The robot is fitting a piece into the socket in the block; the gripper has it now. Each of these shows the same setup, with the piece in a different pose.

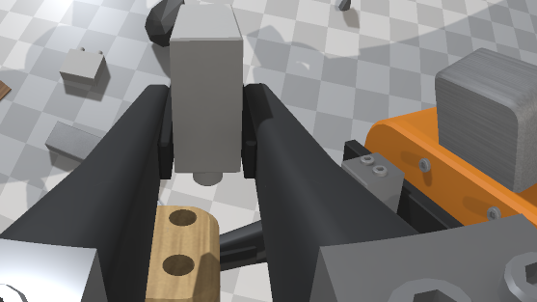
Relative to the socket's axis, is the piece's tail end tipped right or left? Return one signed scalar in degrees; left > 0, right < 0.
0.0
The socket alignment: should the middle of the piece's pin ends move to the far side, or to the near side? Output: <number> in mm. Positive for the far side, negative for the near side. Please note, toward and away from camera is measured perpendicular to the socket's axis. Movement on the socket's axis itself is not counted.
-4.3
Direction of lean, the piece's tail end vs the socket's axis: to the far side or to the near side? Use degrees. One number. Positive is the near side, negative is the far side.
0.0
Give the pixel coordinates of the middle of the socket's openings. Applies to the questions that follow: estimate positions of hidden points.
[180, 239]
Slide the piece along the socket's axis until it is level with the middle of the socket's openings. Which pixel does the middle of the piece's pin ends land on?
[208, 227]

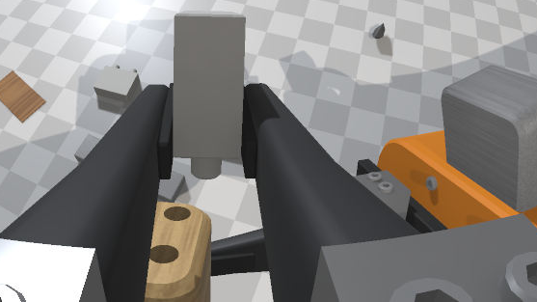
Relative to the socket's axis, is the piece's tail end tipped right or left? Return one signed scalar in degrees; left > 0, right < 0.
-1.4
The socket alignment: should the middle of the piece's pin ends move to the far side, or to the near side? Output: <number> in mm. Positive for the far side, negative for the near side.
3.5
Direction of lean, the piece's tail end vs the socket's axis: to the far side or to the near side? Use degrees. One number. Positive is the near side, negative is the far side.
-5.8
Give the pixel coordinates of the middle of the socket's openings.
[170, 232]
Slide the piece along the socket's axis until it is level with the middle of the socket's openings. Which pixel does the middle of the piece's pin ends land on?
[205, 240]
